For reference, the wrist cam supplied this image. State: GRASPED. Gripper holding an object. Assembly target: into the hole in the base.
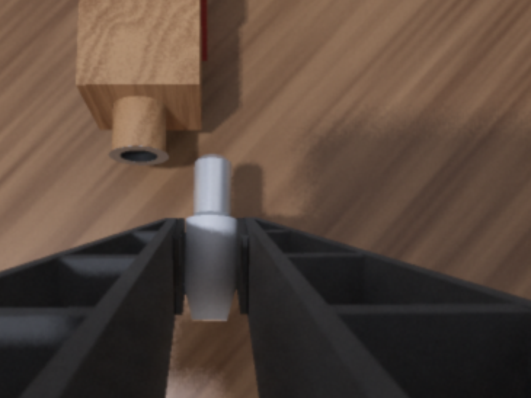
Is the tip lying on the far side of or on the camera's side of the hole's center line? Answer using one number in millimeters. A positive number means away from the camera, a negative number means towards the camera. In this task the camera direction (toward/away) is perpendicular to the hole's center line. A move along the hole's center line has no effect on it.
-8.7
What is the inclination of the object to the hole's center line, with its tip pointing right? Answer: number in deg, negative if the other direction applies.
1
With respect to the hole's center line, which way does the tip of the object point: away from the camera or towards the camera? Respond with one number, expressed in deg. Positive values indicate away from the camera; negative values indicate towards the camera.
0
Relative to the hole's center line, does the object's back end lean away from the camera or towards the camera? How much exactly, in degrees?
0°
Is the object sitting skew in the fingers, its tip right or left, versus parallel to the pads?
right
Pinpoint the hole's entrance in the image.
(138, 156)
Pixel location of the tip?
(213, 158)
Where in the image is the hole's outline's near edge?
(137, 149)
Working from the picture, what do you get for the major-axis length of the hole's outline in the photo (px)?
38 px
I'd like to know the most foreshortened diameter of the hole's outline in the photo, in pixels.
12 px
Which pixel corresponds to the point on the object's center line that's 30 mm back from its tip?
(209, 295)
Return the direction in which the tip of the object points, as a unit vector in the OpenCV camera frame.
[0.03, -0.99, 0.17]
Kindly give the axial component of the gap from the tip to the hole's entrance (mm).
3.1 mm
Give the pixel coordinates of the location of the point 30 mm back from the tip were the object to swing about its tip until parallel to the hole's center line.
(213, 295)
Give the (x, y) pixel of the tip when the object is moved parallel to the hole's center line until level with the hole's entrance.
(213, 145)
